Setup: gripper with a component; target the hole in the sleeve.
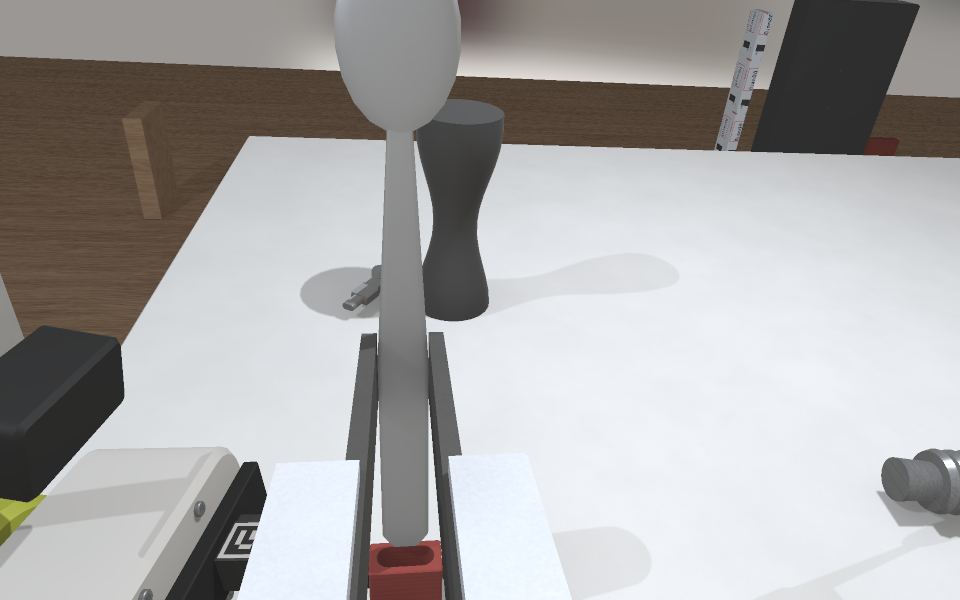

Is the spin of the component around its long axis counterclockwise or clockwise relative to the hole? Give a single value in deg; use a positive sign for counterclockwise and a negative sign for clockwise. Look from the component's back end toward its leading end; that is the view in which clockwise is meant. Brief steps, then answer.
Across its leading end, its midline runs from (392, 544) to (419, 542)
Matched to the hole, that would run from (392, 544) to (419, 542)
So it's rolled about 0°
So: 0
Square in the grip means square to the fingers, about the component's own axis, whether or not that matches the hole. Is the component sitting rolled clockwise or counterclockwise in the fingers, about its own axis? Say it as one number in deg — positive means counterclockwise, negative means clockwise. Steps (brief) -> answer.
Across its leading end, its midline runs from (392, 544) to (419, 542)
Square in the fingers, that would run from (392, 544) to (419, 542)
So it's rolled about 0°
So: 0
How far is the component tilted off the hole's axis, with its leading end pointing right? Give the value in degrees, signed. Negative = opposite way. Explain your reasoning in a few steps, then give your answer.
Leading end at (405, 543)
50 mm back along its center line: (403, 396)
If it were straight, that would be at (404, 403)
The difference has a component of 0.5 px left
At about 3.76 px/mm, that's 0.5 / 3.76 = 0.1 mm
Its back end leans asin(0.1 / 50) = 0° that way
So: 0
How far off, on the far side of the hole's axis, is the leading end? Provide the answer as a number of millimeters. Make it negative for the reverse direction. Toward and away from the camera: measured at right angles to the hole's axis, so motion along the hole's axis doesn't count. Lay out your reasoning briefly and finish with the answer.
Leading end at (405, 543), hole at (405, 556)
Gap along the axis ≈ 1.5 mm
Pushed straight in, it lands at (405, 547)
Its miss has a component of 9.0 px away from the camera
Scale that way ≈ 2.61 px/mm
Offset = 9.0 / 2.61 = 3.4 mm
So: 3.4
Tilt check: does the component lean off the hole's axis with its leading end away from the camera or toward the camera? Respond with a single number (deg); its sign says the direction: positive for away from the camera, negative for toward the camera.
-4
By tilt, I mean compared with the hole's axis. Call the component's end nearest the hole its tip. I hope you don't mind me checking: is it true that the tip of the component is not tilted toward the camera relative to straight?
No
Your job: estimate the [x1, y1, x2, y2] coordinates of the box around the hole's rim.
[376, 545, 434, 567]
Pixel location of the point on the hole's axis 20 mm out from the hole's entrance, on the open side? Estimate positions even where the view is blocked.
(405, 504)
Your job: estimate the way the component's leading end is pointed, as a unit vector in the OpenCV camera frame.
[-0.03, 0.93, 0.36]
